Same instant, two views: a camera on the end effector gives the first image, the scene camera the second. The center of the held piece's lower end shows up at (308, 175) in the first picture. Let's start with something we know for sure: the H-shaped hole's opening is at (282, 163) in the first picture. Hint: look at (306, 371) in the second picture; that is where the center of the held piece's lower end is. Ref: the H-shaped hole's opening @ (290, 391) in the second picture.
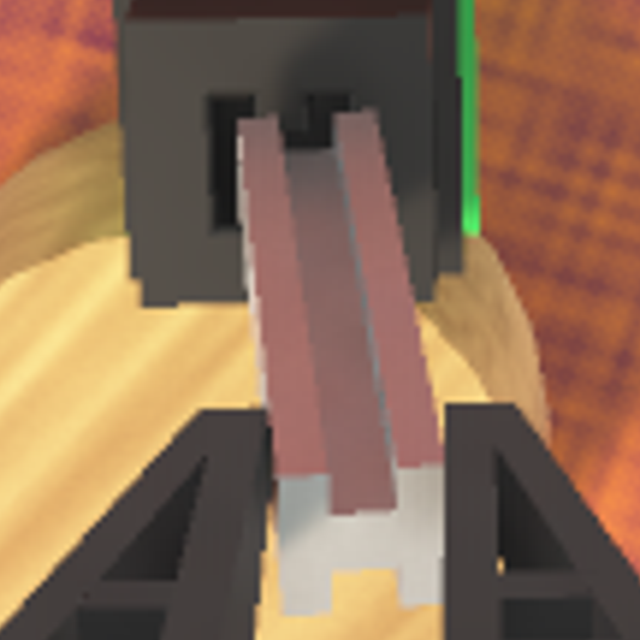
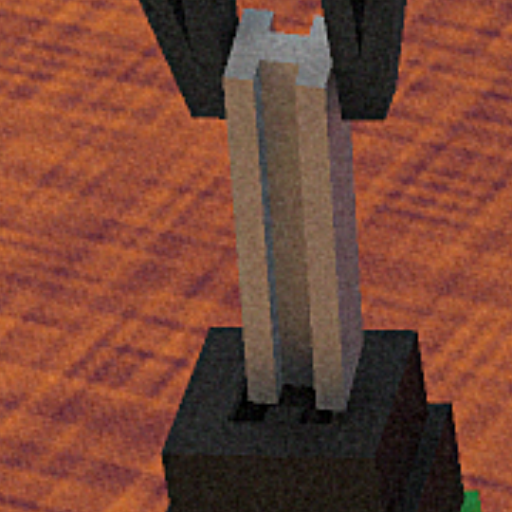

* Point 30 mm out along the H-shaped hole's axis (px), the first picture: (255, 317)
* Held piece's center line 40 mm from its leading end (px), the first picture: (357, 495)
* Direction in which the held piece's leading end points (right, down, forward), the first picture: [-0.15, -0.44, 0.88]
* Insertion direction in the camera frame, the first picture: [-0.03, -0.29, 0.96]
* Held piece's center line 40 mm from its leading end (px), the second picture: (286, 83)
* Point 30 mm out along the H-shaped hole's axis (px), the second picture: (251, 144)
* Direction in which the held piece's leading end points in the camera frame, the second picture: [-0.05, 0.70, 0.71]
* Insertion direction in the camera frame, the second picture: [0.05, 0.82, 0.57]
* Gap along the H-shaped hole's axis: 3 mm
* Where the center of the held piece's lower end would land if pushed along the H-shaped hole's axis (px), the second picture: (309, 392)
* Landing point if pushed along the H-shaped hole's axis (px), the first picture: (309, 163)
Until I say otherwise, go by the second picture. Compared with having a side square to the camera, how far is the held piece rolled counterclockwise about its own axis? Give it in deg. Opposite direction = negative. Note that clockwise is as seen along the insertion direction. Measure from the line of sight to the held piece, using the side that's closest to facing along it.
-14
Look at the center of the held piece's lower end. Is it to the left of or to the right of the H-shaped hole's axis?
Right
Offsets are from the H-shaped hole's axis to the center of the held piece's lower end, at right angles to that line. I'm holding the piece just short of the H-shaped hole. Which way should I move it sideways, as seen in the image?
Left.
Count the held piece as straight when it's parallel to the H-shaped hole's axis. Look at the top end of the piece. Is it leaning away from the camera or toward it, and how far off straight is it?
Toward the camera, 11 degrees
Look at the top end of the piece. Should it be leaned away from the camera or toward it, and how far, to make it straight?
Away from the camera, 11 degrees
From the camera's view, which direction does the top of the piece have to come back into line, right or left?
Left
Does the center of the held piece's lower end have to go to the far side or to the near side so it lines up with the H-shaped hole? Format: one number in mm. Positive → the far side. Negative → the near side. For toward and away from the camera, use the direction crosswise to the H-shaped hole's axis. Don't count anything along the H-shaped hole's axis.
1
